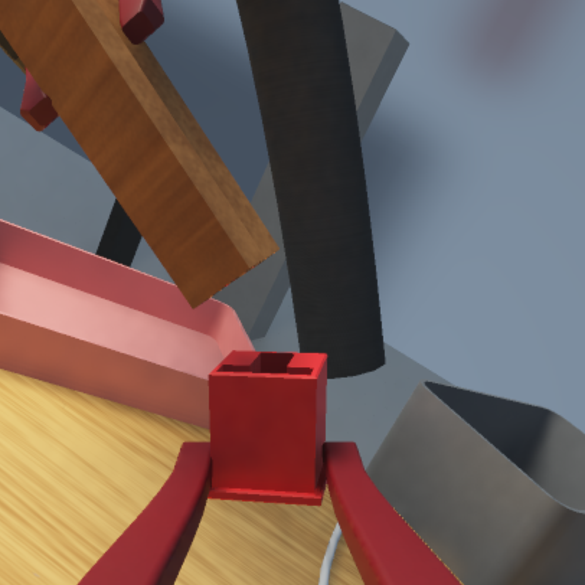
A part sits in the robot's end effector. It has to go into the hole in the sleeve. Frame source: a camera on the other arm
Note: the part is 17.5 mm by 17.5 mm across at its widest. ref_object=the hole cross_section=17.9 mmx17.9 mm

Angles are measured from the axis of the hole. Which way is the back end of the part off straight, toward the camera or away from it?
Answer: Away from the camera, by 7°.
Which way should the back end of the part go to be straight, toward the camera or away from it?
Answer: Toward the camera, by 7°.
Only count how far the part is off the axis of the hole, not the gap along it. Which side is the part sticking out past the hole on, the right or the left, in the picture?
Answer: left
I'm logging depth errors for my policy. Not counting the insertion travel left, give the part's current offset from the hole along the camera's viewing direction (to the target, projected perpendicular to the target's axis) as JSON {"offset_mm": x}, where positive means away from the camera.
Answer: {"offset_mm": 3}
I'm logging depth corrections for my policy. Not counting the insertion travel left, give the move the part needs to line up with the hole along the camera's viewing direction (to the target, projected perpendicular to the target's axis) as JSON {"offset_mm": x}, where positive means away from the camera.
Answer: {"offset_mm": -3}
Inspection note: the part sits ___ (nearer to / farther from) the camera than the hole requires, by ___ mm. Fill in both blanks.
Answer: Farther from, 3 mm
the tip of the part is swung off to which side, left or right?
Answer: right
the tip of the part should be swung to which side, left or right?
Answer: left
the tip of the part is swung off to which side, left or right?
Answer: right
